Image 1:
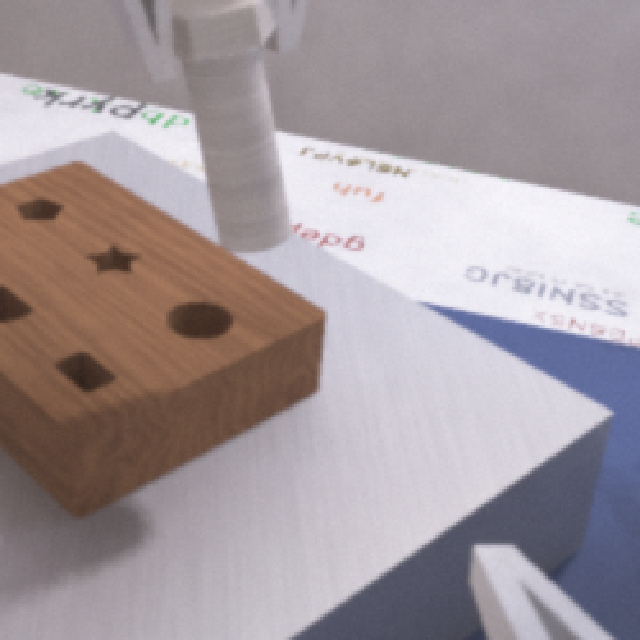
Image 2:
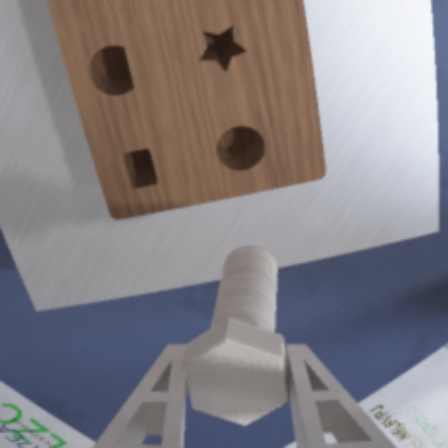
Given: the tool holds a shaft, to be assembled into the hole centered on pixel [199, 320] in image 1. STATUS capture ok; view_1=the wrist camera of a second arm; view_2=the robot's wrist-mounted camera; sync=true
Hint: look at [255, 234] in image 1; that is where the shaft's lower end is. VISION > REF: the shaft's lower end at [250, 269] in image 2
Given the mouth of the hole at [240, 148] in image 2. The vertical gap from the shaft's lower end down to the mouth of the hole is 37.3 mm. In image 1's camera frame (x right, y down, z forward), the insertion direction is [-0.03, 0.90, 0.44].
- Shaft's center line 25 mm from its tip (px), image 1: [236, 133]
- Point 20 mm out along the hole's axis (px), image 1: [202, 251]
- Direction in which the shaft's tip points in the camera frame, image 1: [0.19, 0.89, 0.41]
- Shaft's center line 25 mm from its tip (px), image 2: [244, 313]
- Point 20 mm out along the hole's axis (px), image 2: [247, 175]
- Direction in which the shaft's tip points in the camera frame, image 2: [0.12, -0.30, 0.95]
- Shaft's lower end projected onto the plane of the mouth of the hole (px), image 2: [238, 208]
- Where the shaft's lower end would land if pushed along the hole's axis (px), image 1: [246, 371]

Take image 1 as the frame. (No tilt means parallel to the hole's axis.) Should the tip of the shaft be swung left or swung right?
It should be swung left.

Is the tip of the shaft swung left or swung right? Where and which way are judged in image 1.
It's swung right.

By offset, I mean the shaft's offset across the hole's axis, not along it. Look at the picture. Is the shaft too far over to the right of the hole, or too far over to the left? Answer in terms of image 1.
right

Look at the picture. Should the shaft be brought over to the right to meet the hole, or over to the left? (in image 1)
left

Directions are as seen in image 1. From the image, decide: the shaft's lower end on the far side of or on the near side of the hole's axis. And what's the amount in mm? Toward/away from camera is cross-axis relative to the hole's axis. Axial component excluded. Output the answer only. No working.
20.3 mm to the near side

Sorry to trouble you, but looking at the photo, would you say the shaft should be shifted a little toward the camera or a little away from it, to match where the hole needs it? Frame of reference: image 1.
away
